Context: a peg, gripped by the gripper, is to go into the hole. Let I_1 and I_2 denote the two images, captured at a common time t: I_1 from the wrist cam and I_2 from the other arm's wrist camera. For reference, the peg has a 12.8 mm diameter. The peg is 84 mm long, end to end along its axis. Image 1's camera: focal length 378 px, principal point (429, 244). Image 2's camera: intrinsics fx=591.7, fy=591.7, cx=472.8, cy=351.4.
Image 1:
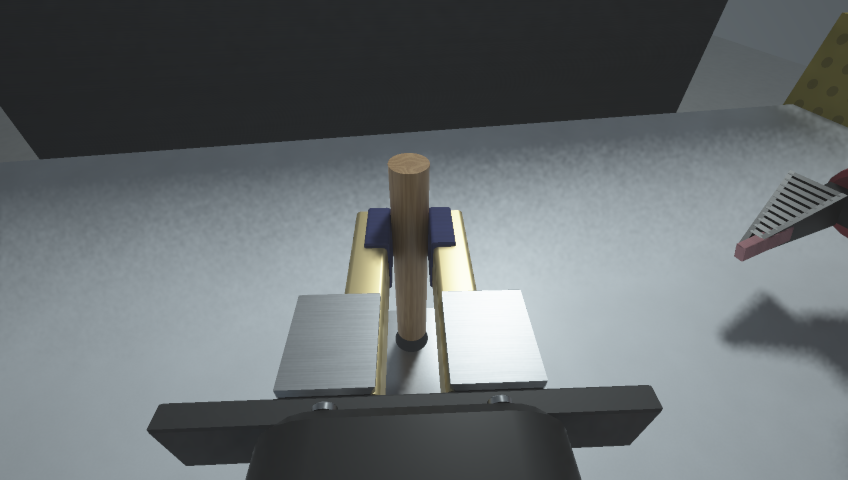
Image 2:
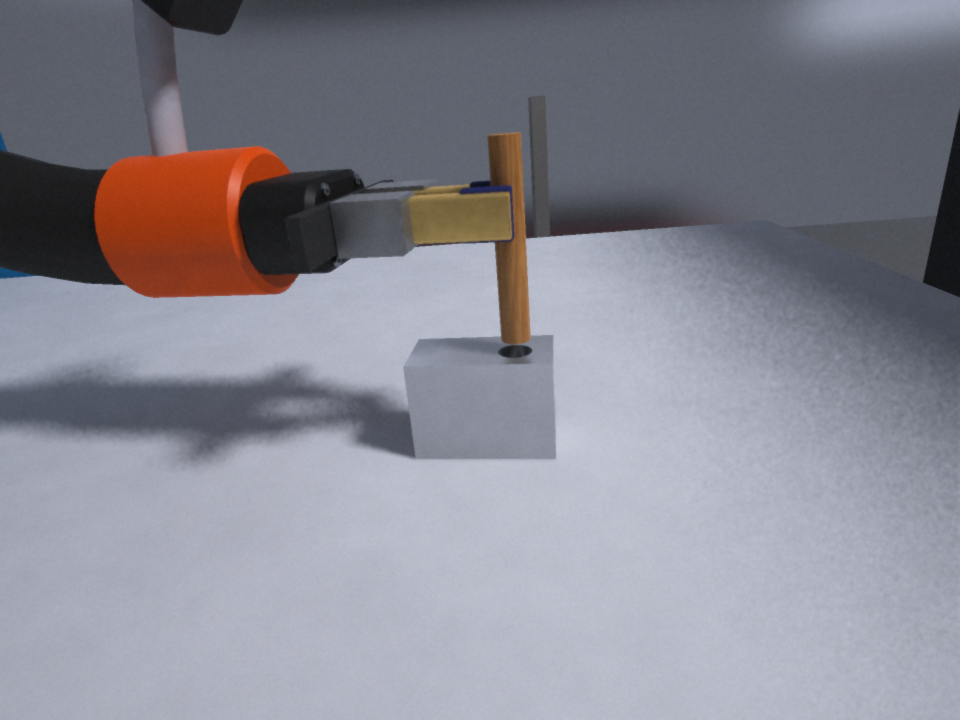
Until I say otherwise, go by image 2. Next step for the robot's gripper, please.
It's lined up and straight, so push it straight in.
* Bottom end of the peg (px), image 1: (411, 328)
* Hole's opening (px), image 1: (411, 337)
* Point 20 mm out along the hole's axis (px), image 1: (411, 310)
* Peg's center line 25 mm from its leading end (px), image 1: (411, 292)
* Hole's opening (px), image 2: (515, 351)
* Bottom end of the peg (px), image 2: (515, 338)
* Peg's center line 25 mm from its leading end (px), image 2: (512, 283)
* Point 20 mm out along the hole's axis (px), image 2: (512, 307)
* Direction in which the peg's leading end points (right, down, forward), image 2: [0.08, 0.92, 0.38]
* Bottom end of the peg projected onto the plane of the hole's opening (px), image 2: (516, 351)
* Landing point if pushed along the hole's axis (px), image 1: (412, 336)
